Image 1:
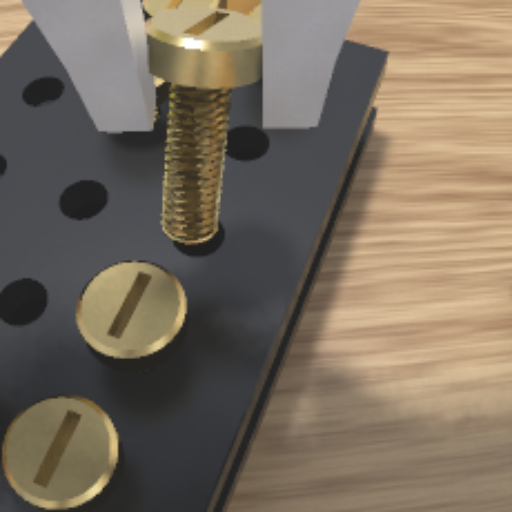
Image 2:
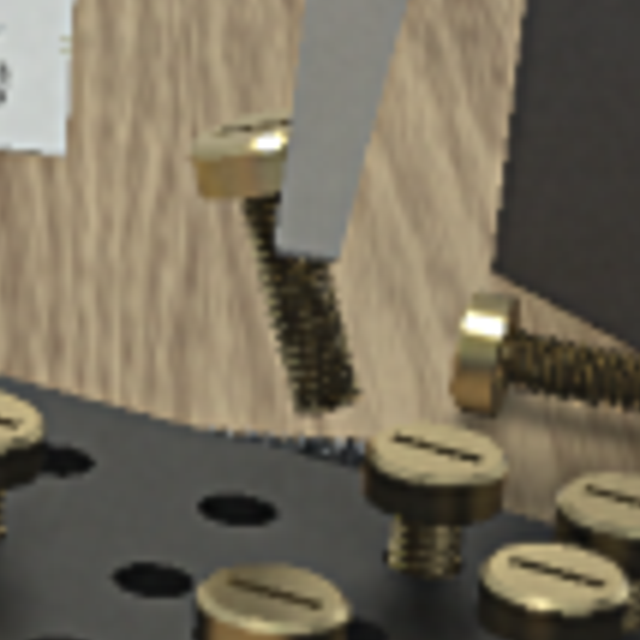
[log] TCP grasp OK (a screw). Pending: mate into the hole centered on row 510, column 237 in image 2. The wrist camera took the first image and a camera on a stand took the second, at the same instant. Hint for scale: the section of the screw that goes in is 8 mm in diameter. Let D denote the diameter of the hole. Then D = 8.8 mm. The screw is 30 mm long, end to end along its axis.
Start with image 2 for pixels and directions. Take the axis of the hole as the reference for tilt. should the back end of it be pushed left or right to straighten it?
right
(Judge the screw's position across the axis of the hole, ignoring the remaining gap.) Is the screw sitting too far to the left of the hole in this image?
No
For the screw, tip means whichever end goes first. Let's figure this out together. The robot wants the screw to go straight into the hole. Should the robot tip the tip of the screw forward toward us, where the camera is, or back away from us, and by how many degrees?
Back away from us, 7 degrees.
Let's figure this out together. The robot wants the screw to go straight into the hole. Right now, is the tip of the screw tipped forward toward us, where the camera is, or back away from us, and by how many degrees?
Forward toward us, 7 degrees.
